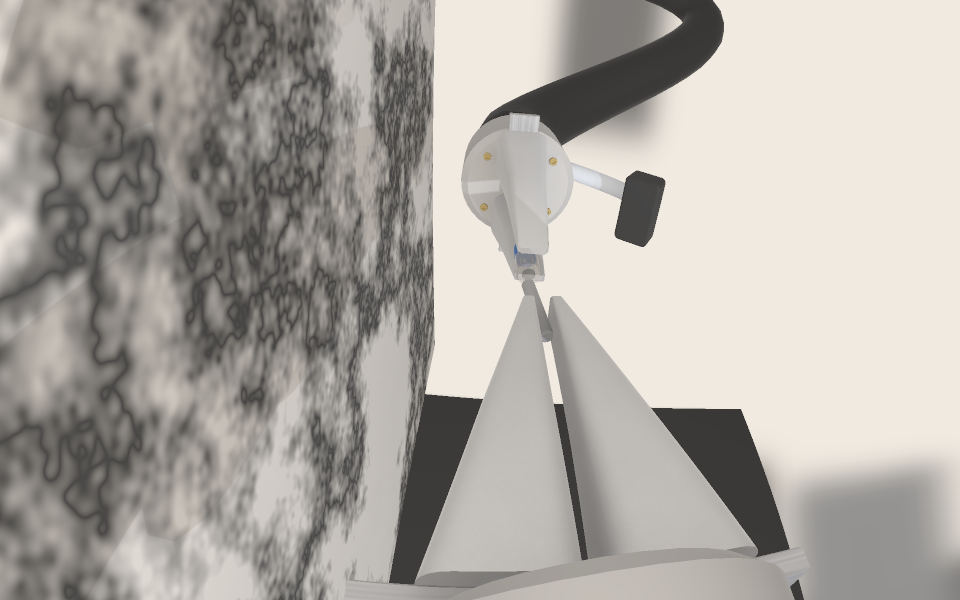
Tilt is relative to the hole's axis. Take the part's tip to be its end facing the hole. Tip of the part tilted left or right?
Left

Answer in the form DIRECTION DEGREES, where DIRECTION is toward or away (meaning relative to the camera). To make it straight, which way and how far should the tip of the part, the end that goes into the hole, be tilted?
away 5

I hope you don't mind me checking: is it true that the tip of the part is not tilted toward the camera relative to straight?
No

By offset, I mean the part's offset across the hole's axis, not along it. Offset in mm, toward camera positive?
2 mm

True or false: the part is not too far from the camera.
True

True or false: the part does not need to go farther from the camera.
False

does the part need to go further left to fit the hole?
no
